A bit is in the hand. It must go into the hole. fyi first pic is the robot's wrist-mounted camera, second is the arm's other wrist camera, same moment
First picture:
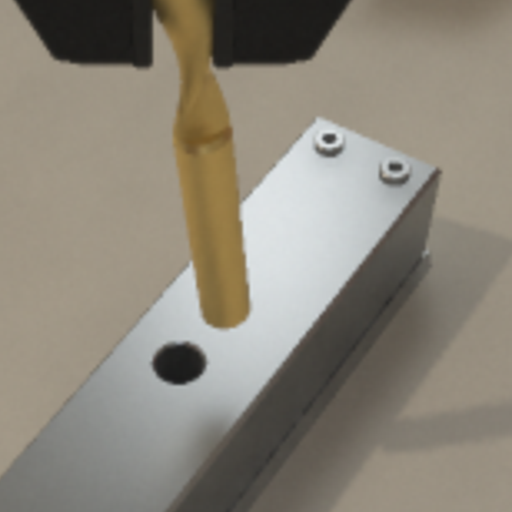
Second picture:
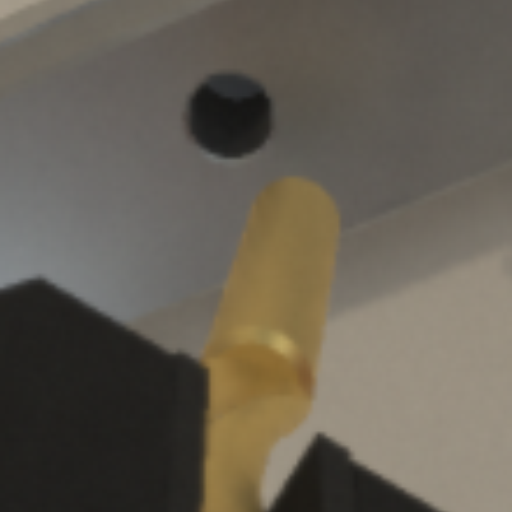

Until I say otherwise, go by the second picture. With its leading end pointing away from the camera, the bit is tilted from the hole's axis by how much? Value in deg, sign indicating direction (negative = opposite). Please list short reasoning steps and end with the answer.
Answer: If it were straight, the bit would be seen about 21° from end-on
It's seen about 19° from end-on
Its rear end leans 21 - 19 = 2° towards the camera, so its leading end points away from the camera
So: 2
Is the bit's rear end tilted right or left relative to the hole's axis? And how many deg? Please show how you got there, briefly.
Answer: Leading end at [295, 218]
30 mm back along its center line: [252, 396]
If it were straight, that would be at [297, 426]
The difference has a component of 46.5 px left
At about 18.37 px/mm, that's 46.5 / 18.37 = 2.5 mm
Its rear end leans asin(2.5 / 30) = 5° that way, so its leading end points right
So: 5 deg left
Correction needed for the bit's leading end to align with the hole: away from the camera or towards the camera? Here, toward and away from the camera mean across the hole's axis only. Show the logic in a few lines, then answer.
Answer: The second picture: leading end at [295, 218], hole at [230, 118]
The first picture: leading end at [226, 313], hole at [179, 362]
Let g be the gap along the axis, d the offset away from the second picture's camera, and s the offset to the right in the second picture
s ≈ 5.4 mm
In the second picture it looks 6.5 mm out along the axis: 0.31 g + 0.95 d - 0.06 s = 6.5
In the first picture it looks 6.0 mm out along the axis: 0.63 g - 0.7 d + 0.33 s = 6.0
Solving: g = 10.8 mm, d = 3.7 mm
So: Towards
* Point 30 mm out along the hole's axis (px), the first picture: [170, 194]
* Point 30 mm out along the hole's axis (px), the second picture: [211, 271]
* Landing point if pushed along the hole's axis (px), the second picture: [295, 167]
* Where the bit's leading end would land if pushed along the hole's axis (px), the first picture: [226, 366]
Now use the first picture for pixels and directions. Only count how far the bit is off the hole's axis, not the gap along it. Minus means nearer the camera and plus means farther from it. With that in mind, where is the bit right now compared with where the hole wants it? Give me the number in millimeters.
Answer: -0.9 mm
